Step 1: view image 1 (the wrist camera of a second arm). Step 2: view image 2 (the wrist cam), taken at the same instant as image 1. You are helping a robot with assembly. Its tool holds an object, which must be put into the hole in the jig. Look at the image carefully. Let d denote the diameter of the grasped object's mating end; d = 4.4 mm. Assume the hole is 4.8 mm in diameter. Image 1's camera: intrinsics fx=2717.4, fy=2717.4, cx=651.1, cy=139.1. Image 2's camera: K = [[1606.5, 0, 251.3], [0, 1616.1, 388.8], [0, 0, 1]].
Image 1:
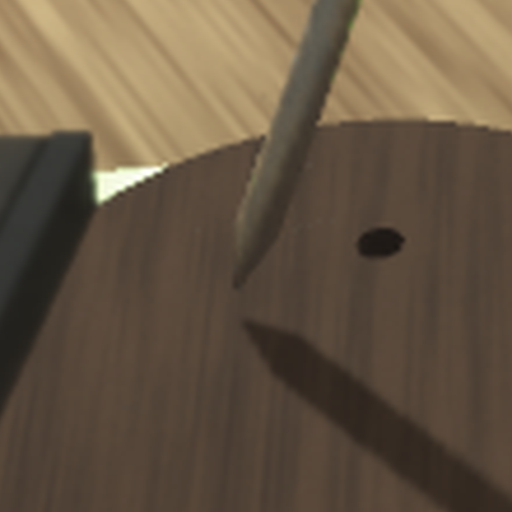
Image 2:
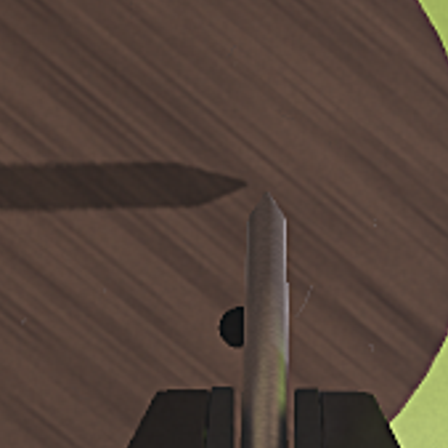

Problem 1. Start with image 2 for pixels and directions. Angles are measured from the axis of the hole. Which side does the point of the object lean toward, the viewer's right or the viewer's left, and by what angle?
The viewer's right, 3.4°
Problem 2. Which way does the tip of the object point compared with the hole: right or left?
Right
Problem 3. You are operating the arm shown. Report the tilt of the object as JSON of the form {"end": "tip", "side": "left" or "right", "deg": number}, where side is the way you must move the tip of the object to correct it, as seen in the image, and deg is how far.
{"end": "tip", "side": "left", "deg": 3.4}
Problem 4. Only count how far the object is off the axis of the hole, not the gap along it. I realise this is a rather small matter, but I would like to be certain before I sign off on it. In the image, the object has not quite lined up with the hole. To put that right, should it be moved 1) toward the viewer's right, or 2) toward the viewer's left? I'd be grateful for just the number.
2
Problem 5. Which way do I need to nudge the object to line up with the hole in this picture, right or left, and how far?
Left, 3.0 mm
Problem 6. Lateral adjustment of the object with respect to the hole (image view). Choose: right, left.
Left
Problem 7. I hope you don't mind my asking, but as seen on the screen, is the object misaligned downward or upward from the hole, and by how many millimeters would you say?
Upward, 15.2 mm
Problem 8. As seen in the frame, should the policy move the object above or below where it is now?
Below
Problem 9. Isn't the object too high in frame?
Yes
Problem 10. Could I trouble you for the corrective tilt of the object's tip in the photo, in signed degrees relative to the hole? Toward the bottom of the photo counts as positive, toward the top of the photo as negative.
+30.9°
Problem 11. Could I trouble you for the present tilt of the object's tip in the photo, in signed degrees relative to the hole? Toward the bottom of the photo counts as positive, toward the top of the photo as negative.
-30.9°
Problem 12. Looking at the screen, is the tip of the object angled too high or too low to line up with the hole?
Too high
